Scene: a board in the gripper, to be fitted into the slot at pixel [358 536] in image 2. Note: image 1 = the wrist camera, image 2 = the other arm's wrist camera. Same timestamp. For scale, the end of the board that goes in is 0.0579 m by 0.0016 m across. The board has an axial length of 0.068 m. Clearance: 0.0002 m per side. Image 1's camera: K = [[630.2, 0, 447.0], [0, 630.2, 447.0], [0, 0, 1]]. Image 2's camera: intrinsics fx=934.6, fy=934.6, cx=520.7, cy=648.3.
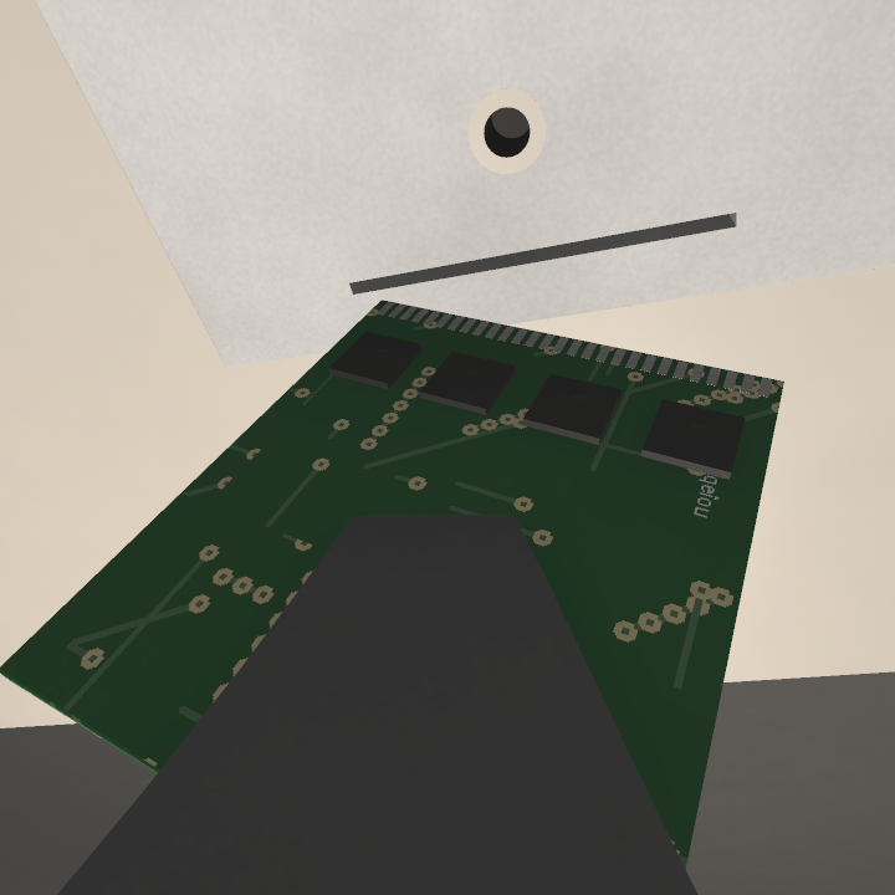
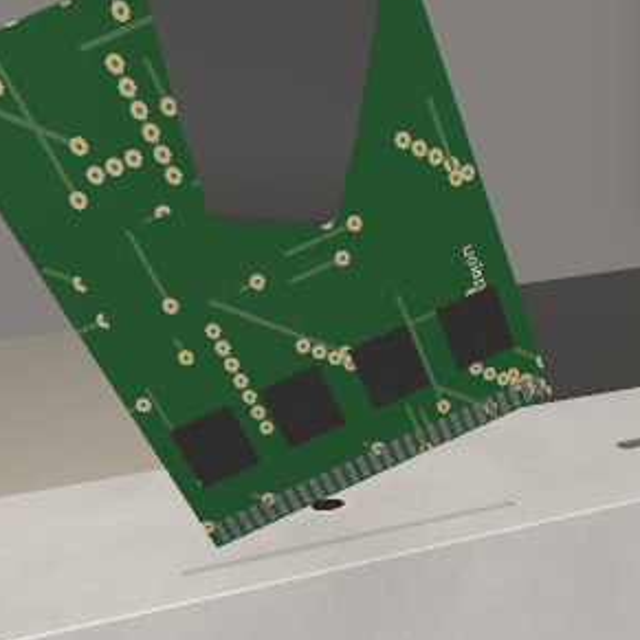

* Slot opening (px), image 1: (528, 257)
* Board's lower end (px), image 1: (558, 339)
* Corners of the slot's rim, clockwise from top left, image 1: (351, 282), (733, 213), (732, 227), (355, 294)
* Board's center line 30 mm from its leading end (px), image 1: (466, 484)
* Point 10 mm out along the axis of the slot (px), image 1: (524, 285)
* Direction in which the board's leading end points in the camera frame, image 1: [0.45, -0.64, 0.62]
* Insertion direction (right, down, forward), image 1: [0.15, -0.62, 0.77]
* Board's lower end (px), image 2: (385, 468)
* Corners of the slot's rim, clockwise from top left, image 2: (183, 571), (507, 501), (512, 505), (185, 575)
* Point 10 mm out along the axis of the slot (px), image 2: (351, 479)
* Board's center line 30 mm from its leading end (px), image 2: (297, 285)
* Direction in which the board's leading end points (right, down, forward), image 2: [0.32, 0.73, 0.61]
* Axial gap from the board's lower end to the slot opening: 13.2 mm
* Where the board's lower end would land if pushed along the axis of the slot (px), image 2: (394, 546)
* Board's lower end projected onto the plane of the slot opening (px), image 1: (559, 298)
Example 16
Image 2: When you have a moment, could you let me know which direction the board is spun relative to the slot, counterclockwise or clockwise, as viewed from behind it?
Clockwise
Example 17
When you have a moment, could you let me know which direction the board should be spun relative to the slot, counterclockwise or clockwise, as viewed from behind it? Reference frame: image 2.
Counterclockwise
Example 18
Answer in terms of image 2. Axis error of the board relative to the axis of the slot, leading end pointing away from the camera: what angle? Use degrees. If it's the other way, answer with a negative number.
7
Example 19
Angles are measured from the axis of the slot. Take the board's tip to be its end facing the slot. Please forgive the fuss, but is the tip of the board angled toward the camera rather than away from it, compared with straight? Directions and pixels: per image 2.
No
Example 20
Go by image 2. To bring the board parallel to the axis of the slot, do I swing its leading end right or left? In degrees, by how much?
Left, 18°
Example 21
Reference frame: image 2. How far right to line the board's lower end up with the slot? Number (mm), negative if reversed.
-5.6
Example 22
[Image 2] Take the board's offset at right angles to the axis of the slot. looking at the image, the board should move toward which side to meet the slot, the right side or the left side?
the left side
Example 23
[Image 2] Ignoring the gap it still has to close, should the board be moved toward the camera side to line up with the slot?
No
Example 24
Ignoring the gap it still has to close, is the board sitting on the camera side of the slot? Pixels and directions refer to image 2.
Yes
